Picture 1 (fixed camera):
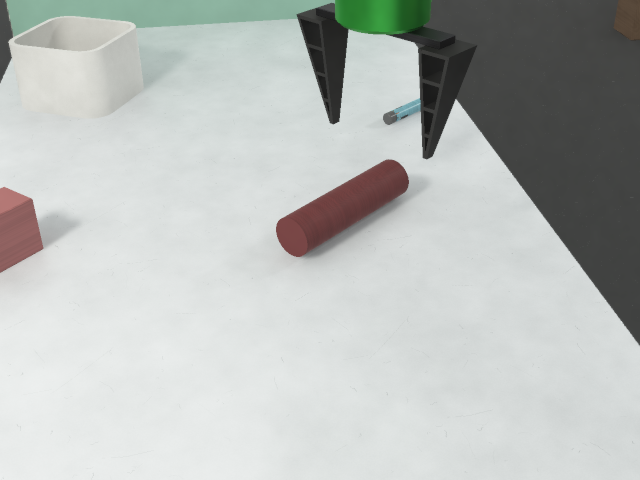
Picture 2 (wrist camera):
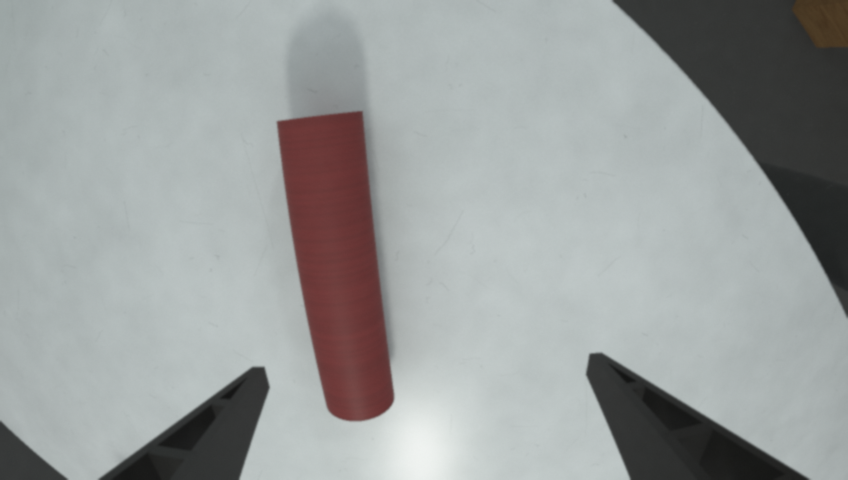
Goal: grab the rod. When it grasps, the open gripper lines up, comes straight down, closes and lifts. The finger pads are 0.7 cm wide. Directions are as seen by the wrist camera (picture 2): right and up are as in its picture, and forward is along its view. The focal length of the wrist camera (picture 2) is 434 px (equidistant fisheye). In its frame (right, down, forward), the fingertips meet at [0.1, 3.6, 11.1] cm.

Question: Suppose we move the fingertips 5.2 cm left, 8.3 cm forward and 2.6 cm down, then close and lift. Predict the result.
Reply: It's held firmly, and lifts cleanly.

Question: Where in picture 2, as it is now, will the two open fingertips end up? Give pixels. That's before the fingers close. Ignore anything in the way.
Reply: [230, 369] and [409, 371]

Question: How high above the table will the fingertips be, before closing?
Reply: 1.8 cm

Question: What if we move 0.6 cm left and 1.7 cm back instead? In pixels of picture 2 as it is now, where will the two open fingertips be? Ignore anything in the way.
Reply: [223, 394] and [589, 384]

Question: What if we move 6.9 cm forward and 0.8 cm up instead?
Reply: [322, 310] and [530, 301]

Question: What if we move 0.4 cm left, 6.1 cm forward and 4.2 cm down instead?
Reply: [313, 425] and [519, 419]

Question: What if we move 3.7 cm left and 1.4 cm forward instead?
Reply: [180, 354] and [451, 356]

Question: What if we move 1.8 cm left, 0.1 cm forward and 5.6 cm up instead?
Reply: [209, 178] and [527, 161]

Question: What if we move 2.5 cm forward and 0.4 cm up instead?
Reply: [291, 342] and [561, 331]

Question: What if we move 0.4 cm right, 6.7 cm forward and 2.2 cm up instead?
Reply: [328, 278] and [540, 269]
